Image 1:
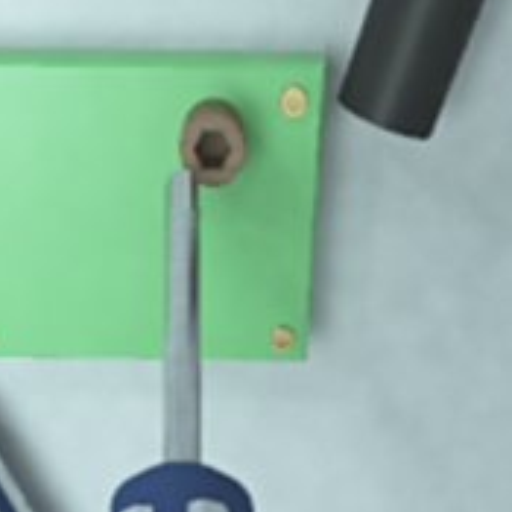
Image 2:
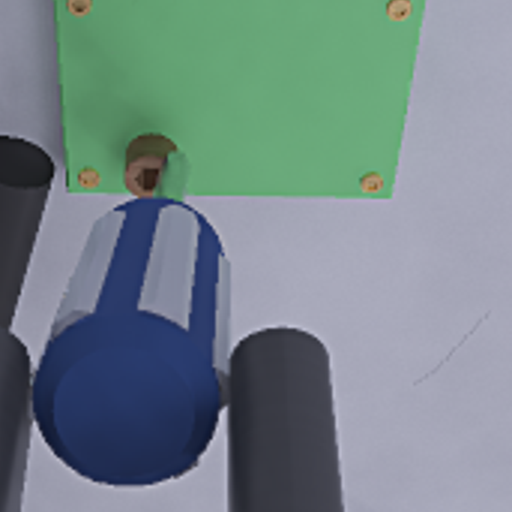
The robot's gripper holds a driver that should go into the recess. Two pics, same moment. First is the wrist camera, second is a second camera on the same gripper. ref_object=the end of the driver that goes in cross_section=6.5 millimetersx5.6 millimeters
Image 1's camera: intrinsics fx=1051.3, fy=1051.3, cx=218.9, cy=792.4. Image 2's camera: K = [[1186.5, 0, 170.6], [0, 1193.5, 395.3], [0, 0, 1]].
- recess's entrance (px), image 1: [212, 150]
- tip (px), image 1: [181, 182]
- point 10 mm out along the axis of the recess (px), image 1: [210, 168]
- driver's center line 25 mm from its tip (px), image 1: [181, 286]
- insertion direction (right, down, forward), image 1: [0.02, -0.73, 0.69]
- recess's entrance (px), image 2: [151, 179]
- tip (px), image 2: [176, 164]
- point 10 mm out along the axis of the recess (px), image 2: [149, 207]
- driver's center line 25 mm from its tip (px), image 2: [170, 193]
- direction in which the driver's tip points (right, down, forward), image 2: [0.05, -0.41, 0.91]
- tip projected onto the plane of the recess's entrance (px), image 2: [176, 161]
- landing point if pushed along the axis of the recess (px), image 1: [182, 180]
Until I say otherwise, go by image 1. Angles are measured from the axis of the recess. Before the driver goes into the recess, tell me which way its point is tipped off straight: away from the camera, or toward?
Toward
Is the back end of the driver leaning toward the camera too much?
No
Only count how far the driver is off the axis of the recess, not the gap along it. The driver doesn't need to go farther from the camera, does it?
No, it doesn't.
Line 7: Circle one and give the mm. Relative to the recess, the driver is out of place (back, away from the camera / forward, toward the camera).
Back, away from the camera, 5.7 mm
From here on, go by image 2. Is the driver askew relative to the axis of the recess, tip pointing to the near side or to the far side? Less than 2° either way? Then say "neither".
far side
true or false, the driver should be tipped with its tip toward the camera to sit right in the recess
true
